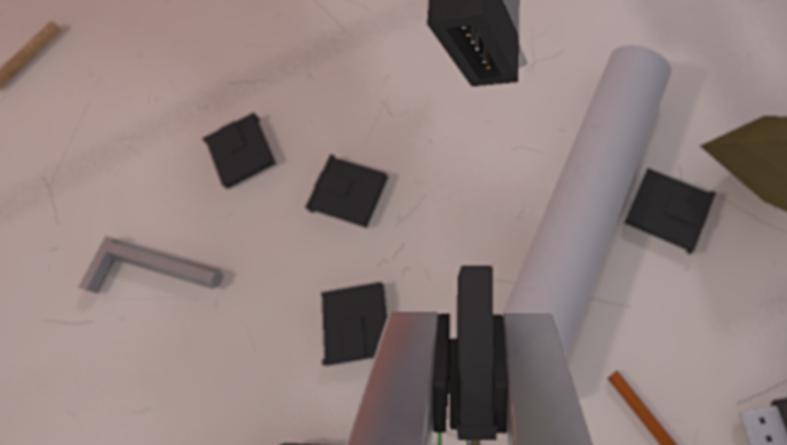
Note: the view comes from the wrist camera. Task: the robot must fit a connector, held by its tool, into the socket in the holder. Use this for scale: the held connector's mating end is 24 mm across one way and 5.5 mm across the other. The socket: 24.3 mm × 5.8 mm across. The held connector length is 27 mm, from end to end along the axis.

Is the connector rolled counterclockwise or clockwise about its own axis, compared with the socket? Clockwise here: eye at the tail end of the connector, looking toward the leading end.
Clockwise

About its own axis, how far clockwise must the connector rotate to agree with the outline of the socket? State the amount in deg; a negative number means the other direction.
-20

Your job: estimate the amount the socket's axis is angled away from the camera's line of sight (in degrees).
62°

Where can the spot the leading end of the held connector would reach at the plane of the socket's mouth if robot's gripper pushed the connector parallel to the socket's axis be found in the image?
[481, 55]

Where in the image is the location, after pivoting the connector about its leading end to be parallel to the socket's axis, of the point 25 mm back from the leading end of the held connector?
[467, 415]

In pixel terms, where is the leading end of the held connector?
[473, 271]

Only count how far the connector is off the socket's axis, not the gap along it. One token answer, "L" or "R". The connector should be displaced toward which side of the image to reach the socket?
L

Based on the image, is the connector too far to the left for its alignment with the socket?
No

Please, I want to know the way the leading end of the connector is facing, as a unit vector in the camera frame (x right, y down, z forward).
[0.01, -0.96, 0.29]

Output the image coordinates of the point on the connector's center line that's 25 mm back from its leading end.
[473, 415]

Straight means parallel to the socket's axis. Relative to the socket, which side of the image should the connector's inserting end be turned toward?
Right

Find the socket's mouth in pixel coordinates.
[476, 55]
